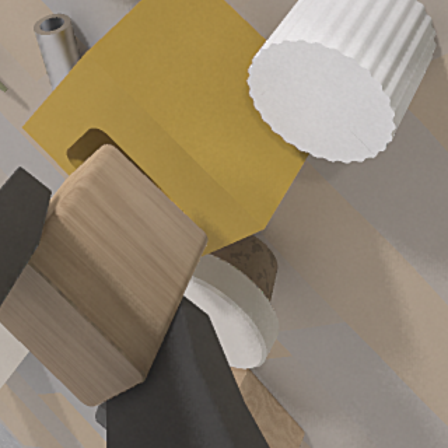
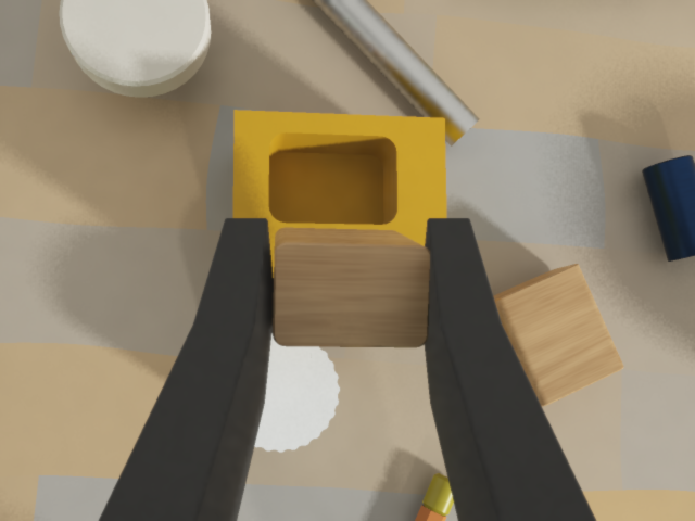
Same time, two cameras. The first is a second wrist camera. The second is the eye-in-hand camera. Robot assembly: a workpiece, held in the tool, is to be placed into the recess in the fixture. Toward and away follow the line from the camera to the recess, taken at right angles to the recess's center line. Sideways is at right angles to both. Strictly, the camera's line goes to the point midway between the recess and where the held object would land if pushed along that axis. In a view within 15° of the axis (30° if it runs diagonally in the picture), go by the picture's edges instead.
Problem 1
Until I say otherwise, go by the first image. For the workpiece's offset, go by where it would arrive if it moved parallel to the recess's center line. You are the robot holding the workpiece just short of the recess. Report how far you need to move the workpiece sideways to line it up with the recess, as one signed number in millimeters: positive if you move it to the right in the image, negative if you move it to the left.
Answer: -5.1 mm
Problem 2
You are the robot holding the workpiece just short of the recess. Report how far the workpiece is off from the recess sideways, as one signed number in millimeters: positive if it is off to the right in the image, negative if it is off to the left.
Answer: +5.1 mm
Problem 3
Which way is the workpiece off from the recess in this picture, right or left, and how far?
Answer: Right, 5.1 mm
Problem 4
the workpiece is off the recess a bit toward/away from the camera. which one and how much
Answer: toward, 24.8 mm
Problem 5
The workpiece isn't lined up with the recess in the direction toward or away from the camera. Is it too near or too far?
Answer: Too near
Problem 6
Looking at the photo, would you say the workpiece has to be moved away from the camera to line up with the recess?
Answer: Yes
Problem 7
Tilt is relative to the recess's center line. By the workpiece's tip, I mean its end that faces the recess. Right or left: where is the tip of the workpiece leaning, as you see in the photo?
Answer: left
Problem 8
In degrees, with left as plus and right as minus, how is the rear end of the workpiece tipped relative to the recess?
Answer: -5°
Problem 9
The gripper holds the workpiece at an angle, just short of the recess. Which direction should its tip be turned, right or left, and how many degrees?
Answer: Right, 5 degrees
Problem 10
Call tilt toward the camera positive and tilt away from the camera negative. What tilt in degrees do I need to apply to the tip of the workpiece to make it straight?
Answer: +13°
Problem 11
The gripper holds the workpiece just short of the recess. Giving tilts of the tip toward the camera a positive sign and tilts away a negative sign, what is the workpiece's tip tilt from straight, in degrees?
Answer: -13°
